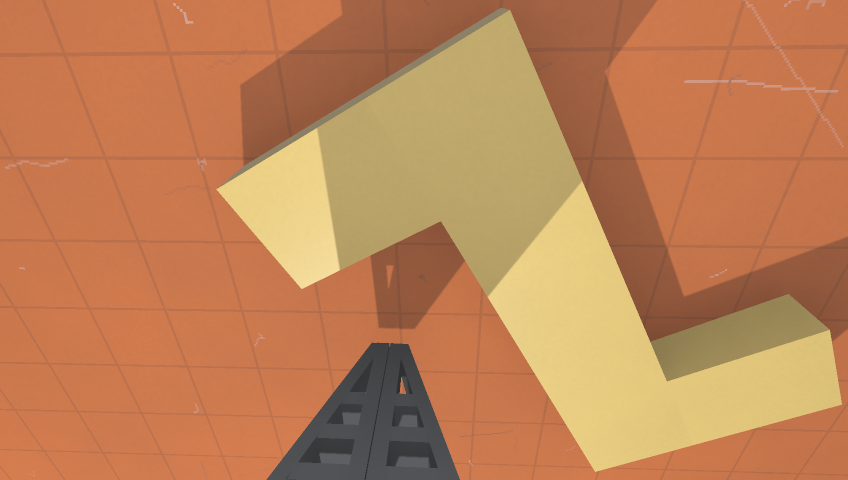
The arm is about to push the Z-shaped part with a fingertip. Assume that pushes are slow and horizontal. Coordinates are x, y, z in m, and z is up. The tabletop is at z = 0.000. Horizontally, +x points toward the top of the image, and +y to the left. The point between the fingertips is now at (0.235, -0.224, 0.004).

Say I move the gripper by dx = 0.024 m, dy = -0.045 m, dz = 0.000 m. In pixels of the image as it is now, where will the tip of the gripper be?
(612, 266)

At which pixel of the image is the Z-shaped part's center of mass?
(558, 291)

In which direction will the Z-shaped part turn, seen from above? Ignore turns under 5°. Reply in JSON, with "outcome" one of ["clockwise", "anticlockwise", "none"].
{"outcome": "none"}
